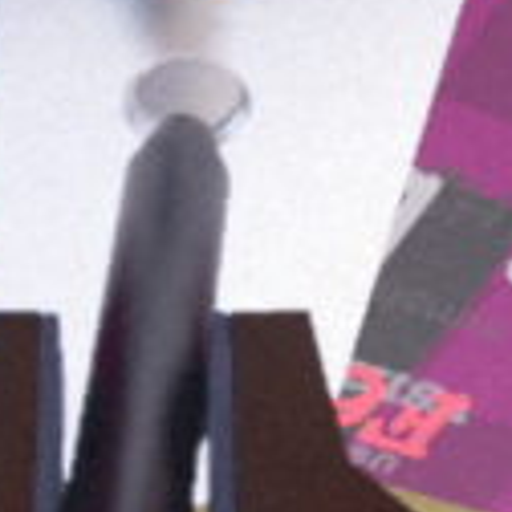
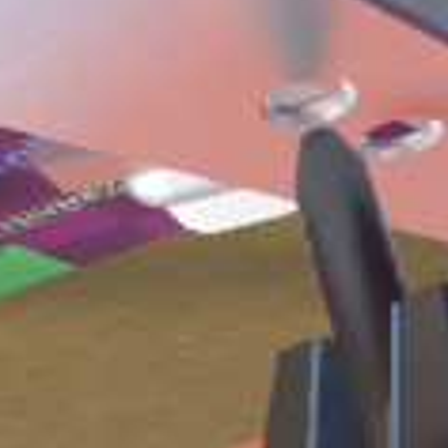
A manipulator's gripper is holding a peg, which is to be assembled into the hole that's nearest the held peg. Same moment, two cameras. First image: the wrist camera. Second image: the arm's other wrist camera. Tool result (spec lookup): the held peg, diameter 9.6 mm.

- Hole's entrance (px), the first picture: (186, 105)
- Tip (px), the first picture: (184, 135)
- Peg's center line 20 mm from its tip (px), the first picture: (159, 297)
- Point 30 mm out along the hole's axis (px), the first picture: (183, 349)
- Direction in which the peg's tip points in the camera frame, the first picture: [0.09, -0.67, 0.73]
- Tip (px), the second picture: (319, 138)
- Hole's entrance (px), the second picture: (308, 103)
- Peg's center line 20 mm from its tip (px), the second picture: (361, 282)
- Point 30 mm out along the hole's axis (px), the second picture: (357, 330)
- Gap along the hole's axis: 4.9 mm
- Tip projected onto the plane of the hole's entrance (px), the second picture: (312, 104)
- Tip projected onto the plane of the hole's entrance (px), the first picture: (184, 100)
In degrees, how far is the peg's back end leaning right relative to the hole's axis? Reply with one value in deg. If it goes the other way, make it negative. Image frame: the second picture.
3
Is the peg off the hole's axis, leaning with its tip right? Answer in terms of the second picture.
No
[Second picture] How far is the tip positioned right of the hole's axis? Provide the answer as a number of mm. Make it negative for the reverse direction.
0.5
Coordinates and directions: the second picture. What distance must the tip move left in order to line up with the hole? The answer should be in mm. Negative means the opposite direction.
0.5
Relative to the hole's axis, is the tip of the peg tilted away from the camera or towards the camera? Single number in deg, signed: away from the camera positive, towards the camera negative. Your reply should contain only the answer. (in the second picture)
4
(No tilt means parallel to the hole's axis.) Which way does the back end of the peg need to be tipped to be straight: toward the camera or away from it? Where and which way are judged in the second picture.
The back end needs to be tipped away from the camera.
